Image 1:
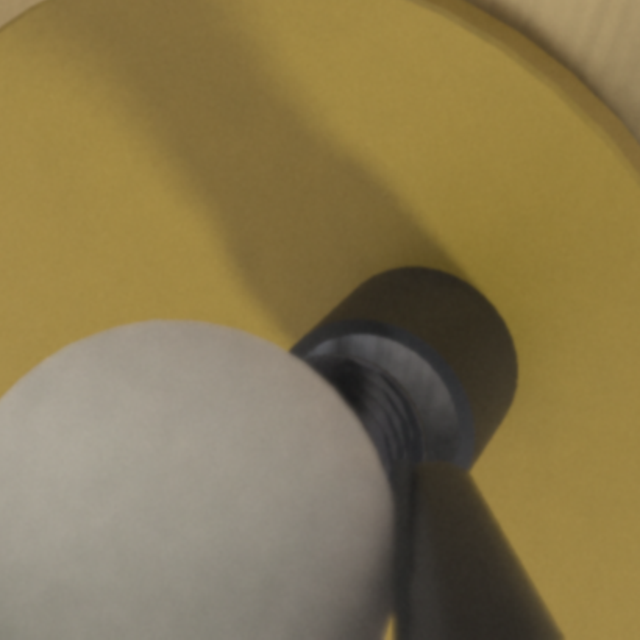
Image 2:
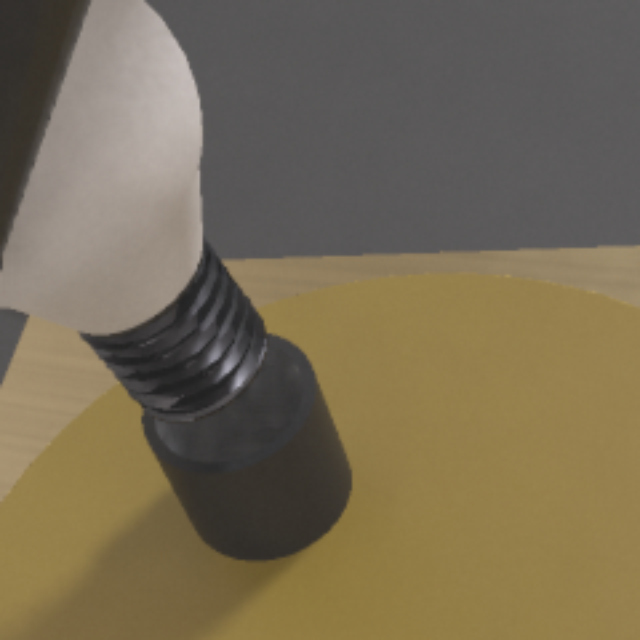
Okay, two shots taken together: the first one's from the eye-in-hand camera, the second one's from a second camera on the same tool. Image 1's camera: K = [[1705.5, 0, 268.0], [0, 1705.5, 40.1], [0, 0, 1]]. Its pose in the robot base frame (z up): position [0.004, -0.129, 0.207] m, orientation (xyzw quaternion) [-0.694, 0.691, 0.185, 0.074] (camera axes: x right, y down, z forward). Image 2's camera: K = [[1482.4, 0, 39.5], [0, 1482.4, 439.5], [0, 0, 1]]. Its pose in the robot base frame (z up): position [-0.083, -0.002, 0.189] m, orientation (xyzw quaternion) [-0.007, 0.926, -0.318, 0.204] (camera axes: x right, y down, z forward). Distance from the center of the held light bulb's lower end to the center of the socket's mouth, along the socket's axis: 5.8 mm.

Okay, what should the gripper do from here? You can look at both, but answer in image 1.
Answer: Tilt the held light bulb's back end 9° toward the bottom of the picture, pivoting on its leading end. Move the held light bulb 0.7 mm toward the bottom of the picture. Then slide it straight in.
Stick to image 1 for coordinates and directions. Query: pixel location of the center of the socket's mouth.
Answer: (369, 423)
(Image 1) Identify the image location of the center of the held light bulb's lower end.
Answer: (342, 441)
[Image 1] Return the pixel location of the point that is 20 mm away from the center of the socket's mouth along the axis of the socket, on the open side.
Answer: (279, 528)
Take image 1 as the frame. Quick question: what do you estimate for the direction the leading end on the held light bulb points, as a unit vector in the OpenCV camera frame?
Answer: [0.37, 0.01, 0.93]
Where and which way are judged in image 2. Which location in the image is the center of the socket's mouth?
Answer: (227, 400)
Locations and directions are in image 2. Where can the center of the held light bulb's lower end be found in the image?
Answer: (201, 364)
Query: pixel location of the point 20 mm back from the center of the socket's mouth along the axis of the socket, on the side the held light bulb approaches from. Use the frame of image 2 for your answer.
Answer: (160, 255)
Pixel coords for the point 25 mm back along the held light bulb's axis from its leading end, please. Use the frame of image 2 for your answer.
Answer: (63, 183)
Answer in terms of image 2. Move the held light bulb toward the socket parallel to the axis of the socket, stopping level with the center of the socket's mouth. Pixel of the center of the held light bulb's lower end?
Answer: (220, 403)
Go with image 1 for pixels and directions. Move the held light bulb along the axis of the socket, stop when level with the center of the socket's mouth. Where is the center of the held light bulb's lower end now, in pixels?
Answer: (366, 414)
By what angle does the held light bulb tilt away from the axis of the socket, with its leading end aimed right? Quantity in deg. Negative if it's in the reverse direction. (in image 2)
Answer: 9
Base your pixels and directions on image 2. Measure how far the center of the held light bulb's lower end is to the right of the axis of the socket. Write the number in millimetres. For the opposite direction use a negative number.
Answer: -0.7
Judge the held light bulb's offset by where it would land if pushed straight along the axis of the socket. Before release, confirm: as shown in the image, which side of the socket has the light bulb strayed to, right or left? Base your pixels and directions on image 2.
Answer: Left
